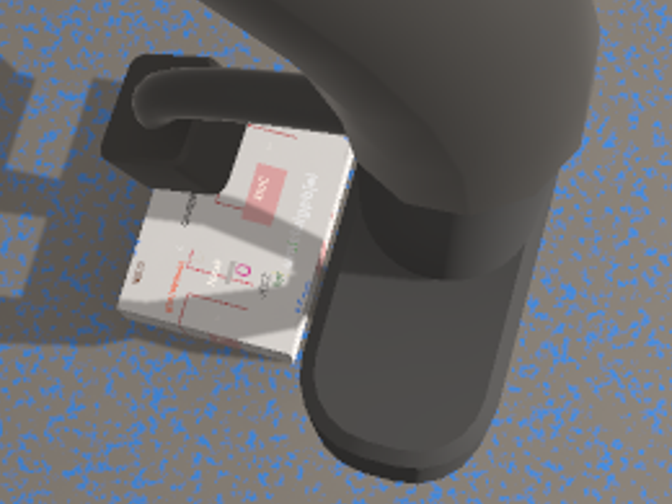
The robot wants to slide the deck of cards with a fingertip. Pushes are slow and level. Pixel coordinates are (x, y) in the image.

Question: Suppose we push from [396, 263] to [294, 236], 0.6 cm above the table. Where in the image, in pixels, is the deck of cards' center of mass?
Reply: [241, 219]

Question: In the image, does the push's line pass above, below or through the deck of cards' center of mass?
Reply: Through it

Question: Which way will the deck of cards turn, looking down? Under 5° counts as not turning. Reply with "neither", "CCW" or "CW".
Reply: neither
